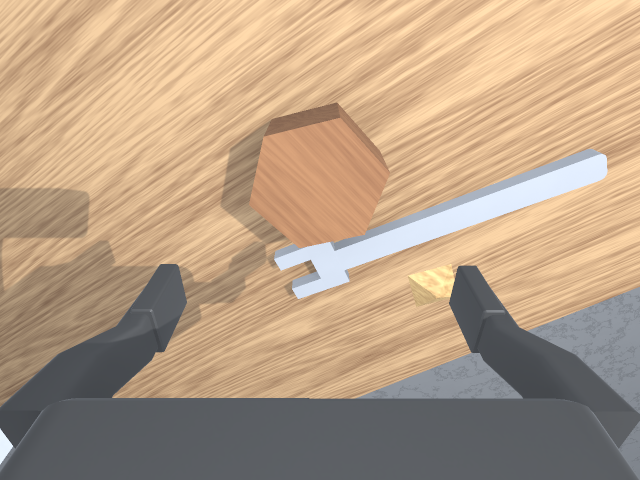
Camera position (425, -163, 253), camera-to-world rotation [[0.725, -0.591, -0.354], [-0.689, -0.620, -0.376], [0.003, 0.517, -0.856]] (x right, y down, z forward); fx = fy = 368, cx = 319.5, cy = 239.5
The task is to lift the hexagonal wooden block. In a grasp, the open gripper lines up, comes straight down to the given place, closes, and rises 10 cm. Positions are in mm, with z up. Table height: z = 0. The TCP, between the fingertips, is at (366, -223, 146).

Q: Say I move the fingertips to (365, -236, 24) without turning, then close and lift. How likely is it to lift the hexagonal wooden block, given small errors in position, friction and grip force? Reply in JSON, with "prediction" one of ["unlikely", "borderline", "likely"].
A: {"prediction": "borderline"}

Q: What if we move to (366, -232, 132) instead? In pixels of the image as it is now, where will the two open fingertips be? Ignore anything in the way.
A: (212, 275) and (454, 276)

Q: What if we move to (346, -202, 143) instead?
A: (105, 276) and (371, 277)
